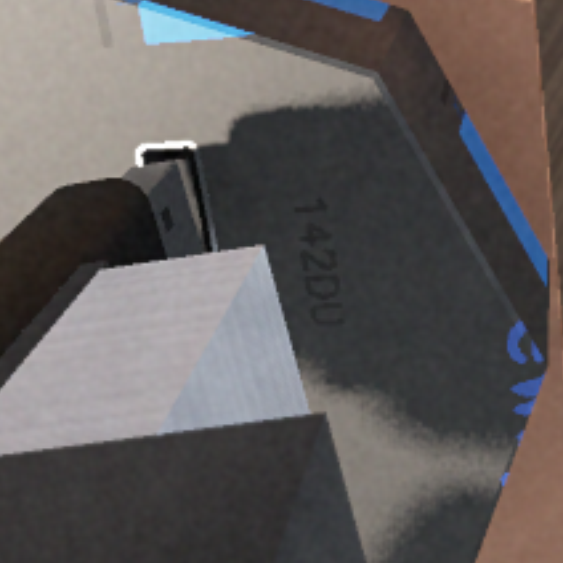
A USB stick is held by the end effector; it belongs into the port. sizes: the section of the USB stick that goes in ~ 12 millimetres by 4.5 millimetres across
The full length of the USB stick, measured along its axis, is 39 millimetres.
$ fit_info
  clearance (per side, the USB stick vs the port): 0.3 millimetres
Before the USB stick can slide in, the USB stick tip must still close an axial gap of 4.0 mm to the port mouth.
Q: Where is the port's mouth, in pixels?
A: x=178, y=210

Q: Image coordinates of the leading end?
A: x=171, y=224

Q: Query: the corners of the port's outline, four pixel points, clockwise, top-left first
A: x=139, y=149, x=193, y=145, x=216, y=270, x=165, y=273

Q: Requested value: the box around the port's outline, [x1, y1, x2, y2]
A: [139, 145, 216, 273]

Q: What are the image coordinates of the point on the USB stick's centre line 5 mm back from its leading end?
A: x=153, y=247

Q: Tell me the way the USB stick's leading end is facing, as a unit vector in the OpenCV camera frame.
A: [0.08, -0.33, 0.94]

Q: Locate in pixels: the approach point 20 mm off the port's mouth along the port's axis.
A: x=100, y=313

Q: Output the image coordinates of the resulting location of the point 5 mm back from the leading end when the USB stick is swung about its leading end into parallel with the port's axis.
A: x=153, y=247

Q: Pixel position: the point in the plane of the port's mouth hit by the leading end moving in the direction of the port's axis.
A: x=185, y=206

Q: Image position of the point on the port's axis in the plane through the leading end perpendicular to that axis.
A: x=165, y=228

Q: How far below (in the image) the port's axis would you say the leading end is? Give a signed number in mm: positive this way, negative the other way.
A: 0

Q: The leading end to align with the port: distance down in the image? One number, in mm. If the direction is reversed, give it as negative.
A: 0

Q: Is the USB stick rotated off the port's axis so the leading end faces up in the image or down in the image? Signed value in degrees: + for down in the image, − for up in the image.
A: 0

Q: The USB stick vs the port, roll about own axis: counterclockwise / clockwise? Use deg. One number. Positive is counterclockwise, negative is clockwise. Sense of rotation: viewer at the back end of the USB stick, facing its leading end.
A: 5

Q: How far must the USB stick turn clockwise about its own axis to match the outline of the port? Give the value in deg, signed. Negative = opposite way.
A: 5
